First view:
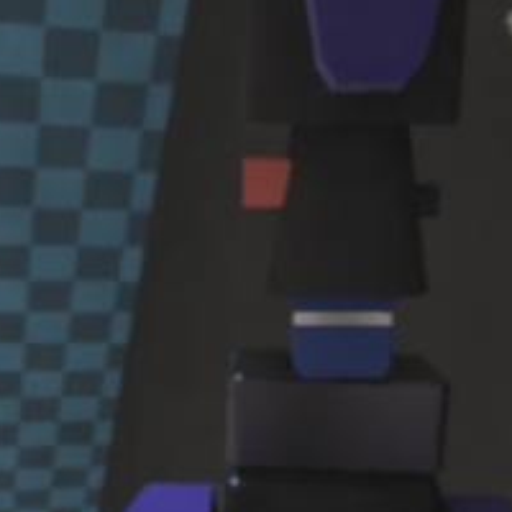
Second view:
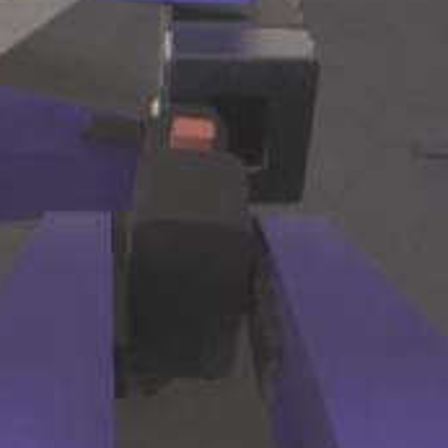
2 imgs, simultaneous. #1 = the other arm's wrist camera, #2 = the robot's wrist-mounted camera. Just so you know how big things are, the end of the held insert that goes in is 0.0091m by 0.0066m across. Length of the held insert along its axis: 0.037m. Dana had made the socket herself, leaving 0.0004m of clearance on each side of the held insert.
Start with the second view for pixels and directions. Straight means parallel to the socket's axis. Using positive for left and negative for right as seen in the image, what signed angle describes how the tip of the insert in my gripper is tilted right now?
-2°
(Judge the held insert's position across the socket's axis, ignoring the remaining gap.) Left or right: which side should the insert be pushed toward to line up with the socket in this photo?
right
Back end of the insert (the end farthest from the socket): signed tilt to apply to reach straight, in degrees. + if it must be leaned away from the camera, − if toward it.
2°
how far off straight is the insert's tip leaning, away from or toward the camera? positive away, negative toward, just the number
+2°
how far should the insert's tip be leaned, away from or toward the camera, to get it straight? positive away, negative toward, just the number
-2°
